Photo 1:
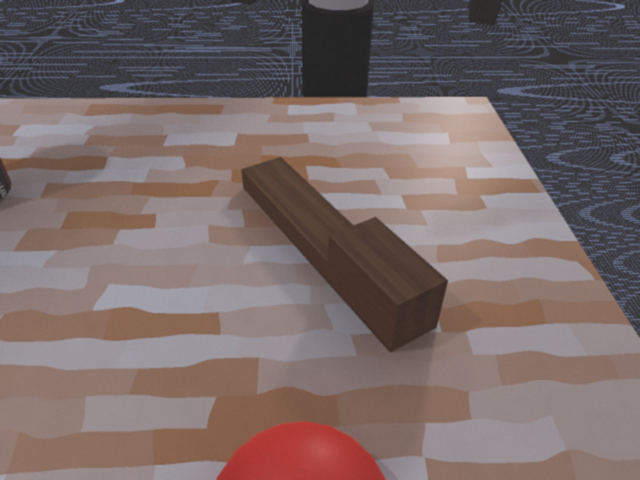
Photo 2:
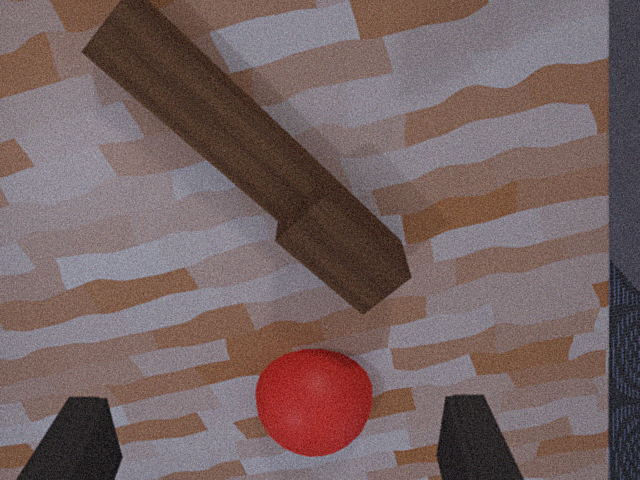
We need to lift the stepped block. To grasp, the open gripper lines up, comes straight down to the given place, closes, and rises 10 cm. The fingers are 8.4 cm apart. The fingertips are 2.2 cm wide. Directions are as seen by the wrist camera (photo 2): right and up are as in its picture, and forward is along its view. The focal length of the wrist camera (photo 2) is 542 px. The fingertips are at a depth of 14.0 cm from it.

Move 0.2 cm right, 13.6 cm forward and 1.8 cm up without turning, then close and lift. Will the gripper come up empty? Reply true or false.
true

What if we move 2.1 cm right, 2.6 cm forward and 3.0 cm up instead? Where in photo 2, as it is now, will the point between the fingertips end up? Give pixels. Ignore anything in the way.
[353, 299]

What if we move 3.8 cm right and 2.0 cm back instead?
[442, 458]

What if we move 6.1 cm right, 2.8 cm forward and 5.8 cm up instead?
[481, 209]

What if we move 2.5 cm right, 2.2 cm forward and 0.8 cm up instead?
[367, 374]

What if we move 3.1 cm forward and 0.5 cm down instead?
[286, 407]

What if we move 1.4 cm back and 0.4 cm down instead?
[273, 462]

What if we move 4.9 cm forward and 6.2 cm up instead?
[289, 201]
